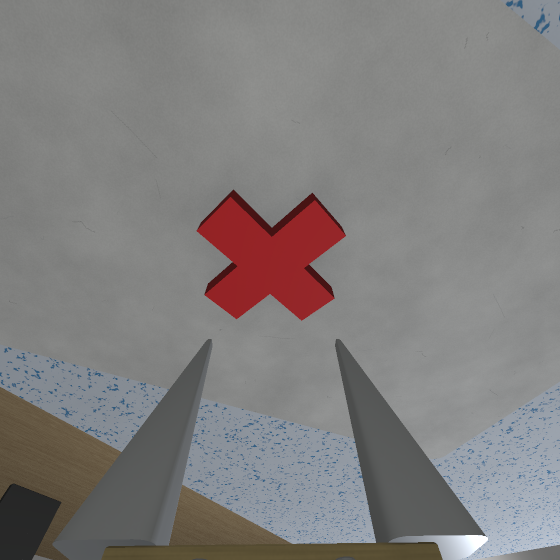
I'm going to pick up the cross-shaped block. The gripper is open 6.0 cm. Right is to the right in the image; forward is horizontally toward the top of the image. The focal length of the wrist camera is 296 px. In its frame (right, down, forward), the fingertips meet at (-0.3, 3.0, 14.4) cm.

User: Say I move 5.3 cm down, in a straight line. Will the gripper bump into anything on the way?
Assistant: Yes

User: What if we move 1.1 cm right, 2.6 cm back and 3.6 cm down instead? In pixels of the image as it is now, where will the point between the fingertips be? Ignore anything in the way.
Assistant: (292, 330)

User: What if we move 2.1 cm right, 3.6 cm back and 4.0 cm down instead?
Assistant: (305, 336)

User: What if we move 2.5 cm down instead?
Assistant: (274, 309)

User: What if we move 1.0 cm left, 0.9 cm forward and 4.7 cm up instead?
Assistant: (243, 425)

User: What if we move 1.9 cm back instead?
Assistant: (274, 368)

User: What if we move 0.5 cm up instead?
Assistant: (274, 349)

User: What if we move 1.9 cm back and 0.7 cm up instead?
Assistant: (274, 379)
